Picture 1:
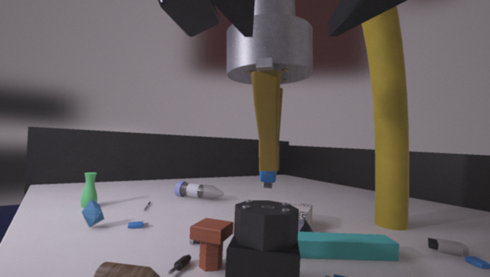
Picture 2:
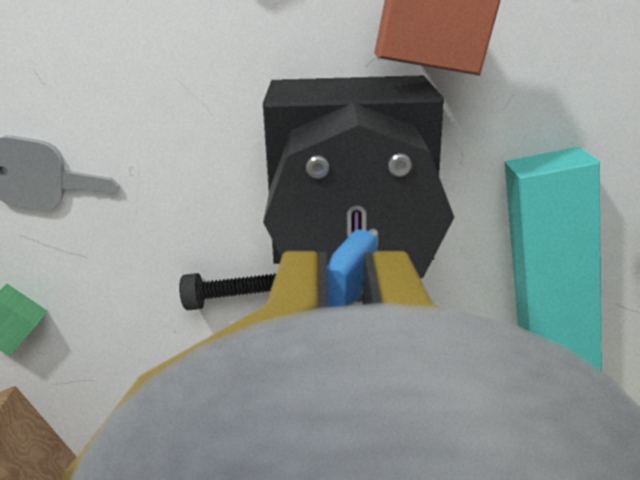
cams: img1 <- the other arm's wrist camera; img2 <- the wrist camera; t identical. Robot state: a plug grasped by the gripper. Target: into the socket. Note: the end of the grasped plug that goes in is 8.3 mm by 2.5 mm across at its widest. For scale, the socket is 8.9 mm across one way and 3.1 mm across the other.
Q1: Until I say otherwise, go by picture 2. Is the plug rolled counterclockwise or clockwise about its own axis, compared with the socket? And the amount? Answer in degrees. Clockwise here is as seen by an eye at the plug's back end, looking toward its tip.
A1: 1.6° clockwise
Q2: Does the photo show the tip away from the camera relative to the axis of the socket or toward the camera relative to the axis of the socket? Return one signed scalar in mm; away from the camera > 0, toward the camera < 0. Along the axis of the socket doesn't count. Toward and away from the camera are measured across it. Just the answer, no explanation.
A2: -0.9
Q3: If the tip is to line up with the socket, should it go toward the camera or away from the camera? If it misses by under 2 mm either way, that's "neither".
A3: neither
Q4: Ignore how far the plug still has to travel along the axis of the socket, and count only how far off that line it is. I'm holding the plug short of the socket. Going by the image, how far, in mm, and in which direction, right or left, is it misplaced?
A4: 3.7 mm, right
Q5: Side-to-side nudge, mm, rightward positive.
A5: -3.7 mm
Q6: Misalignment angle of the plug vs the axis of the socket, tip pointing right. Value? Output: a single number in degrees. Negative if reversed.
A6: +24.2
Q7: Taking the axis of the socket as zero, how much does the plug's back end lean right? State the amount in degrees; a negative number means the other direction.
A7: -24.2
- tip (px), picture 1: (267, 187)
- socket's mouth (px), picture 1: (268, 207)
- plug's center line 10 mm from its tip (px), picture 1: (267, 177)
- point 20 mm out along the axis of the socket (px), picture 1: (269, 183)
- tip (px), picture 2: (373, 243)
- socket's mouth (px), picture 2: (356, 224)
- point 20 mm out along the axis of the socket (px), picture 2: (361, 255)
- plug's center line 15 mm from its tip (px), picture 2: (352, 268)
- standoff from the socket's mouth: 16.1 mm
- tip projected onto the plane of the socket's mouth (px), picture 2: (368, 219)
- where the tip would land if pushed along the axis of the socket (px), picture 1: (266, 206)
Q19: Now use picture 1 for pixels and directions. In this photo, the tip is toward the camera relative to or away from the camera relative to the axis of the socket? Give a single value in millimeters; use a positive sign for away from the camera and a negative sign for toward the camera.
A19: +3.5
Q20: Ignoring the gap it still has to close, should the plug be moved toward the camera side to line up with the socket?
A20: Yes
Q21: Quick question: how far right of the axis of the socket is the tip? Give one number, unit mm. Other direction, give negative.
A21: -1.3
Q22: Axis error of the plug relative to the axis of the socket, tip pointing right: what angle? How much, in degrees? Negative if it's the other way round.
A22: +0.1
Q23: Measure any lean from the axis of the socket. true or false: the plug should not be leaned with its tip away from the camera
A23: true
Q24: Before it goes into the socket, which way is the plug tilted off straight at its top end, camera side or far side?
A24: Camera side
